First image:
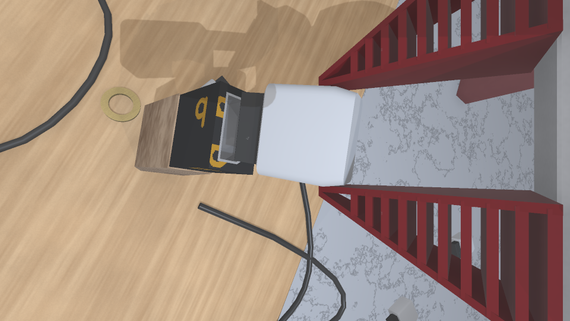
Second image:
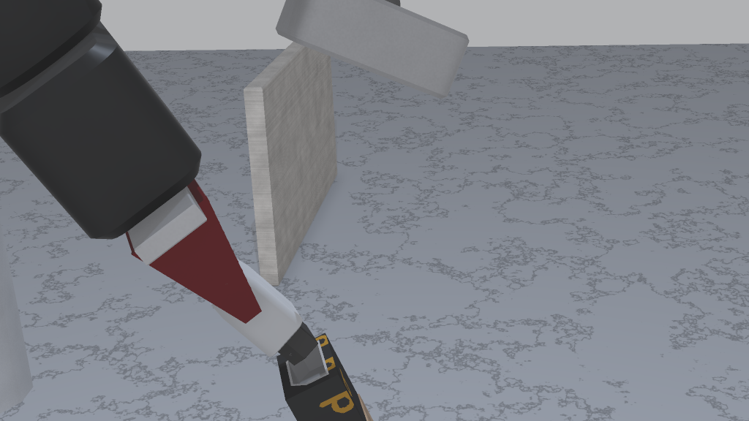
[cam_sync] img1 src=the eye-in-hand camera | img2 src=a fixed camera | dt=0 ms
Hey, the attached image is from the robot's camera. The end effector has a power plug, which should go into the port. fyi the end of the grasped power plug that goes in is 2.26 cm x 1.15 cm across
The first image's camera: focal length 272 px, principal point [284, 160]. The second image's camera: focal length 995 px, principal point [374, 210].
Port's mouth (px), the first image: [237, 130]
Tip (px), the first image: [246, 127]
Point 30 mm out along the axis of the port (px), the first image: [300, 122]
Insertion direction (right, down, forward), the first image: [-0.73, 0.00, 0.68]
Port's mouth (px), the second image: [306, 365]
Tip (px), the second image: [301, 346]
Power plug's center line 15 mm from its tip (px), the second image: [270, 320]
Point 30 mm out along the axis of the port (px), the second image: [269, 297]
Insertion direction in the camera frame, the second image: [0.39, 0.83, 0.39]
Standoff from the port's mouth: 7 mm
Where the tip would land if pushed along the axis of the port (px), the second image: [310, 362]
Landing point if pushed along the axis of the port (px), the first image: [233, 129]
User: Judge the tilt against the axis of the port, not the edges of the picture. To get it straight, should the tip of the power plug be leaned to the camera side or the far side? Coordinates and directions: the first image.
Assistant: Lean it 18° to the far side.
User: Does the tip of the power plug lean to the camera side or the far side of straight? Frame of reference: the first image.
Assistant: It leans to the camera side, by 18°.
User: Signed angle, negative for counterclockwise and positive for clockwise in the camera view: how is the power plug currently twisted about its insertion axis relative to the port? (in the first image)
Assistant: -9°
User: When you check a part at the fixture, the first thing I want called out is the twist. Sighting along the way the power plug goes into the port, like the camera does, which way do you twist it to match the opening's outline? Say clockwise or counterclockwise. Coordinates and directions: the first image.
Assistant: clockwise
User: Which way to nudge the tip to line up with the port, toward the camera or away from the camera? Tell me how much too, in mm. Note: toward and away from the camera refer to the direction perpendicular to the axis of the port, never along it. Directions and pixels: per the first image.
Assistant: Away, 2 mm
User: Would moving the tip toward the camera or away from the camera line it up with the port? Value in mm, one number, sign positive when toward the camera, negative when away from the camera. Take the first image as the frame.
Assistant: -2
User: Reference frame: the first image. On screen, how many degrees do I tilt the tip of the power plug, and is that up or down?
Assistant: 12°, down
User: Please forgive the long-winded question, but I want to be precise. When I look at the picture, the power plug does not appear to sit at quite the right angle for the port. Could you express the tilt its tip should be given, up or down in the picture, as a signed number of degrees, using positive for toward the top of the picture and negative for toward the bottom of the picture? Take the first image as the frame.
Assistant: -12°
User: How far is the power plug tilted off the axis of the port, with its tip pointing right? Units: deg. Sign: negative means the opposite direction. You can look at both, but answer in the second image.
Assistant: 20
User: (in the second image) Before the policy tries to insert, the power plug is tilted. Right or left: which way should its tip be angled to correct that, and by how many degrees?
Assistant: Left, 20 degrees
